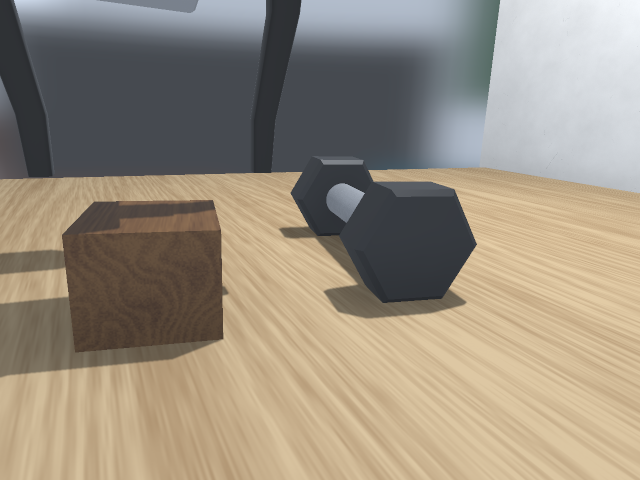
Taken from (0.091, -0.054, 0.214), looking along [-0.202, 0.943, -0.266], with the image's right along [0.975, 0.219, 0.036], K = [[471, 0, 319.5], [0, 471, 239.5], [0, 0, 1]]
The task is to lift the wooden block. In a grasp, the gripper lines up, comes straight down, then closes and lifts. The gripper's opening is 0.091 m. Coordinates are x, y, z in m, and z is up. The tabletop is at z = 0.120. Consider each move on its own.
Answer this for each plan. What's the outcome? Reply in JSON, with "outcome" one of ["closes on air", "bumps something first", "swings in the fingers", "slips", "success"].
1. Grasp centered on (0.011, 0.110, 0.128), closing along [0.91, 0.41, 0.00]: {"outcome": "bumps something first"}
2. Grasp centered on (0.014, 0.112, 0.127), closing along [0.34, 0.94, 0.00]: {"outcome": "slips"}
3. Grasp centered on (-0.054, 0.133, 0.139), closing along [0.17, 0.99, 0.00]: {"outcome": "slips"}
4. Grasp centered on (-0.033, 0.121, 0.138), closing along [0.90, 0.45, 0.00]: {"outcome": "success"}
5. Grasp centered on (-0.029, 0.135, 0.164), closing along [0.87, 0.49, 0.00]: {"outcome": "success"}
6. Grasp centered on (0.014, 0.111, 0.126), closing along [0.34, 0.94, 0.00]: {"outcome": "slips"}
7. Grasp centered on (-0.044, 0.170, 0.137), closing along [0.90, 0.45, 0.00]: {"outcome": "closes on air"}
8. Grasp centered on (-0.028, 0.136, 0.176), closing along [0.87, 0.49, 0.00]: {"outcome": "closes on air"}
